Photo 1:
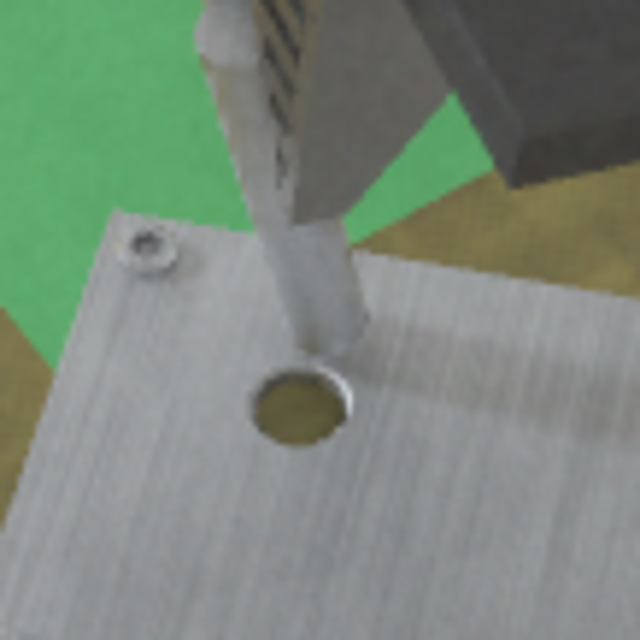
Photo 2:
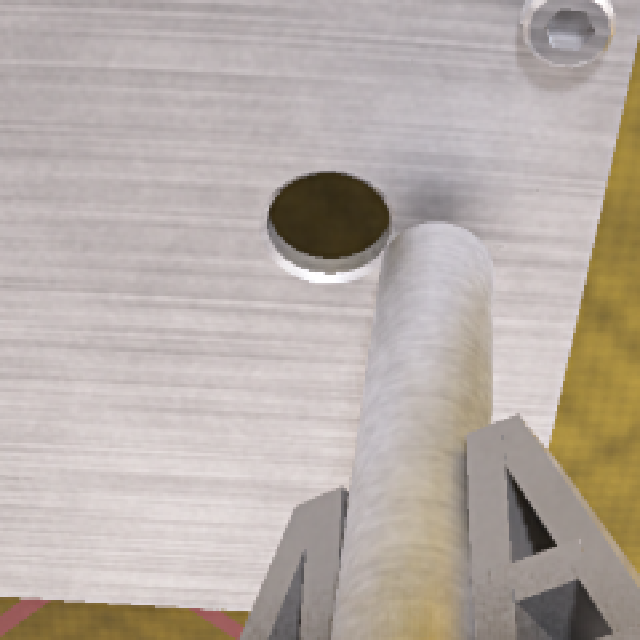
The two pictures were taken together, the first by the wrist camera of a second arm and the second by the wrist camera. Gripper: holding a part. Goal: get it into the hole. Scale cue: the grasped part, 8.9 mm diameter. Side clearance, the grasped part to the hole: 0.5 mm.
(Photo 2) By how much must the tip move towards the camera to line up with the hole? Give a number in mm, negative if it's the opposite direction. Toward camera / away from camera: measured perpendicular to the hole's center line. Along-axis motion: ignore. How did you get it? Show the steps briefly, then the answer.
Photo 2: tip at [437, 272], hole at [328, 228]
Photo 1: tip at [327, 321], hole at [300, 404]
Let g be the gap along the axis, d the offset away from photo 2's camera, and s the offset to the right in photo 2
s ≈ 8.5 mm
In photo 2 it looks 3.0 mm out along the axis: 0.58 g + 0.81 d - 0.05 s = 3.0
In photo 1 it looks 8.5 mm out along the axis: 0.59 g - 0.17 d + 0.79 s = 8.5
Solving: g = 3.5 mm, d = 1.7 mm
Final answer: +1.7
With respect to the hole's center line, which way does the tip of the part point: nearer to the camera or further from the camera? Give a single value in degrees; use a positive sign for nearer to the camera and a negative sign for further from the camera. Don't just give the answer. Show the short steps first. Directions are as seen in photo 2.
If it were straight, the part would be seen about 37° from end-on
It's seen about 30° from end-on
Its rear end leans 37 - 30 = 7° nearer to the camera, so its tip points further from the camera
Final answer: -7
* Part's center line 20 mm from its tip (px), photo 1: [293, 204]
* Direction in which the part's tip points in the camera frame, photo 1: [0.09, 0.46, 0.88]
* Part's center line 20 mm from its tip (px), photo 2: [426, 420]
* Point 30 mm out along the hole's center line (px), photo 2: [314, 501]
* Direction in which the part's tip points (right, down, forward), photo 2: [0.01, -0.63, 0.77]
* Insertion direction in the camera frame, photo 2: [-0.05, -0.73, 0.68]
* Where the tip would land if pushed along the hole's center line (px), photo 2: [436, 246]
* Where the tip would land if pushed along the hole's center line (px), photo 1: [328, 341]
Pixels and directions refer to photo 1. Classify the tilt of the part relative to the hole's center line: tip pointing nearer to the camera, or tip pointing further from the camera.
Further
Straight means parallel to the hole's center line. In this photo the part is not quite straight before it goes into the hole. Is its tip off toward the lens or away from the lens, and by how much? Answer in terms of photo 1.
Away from the lens, 2°
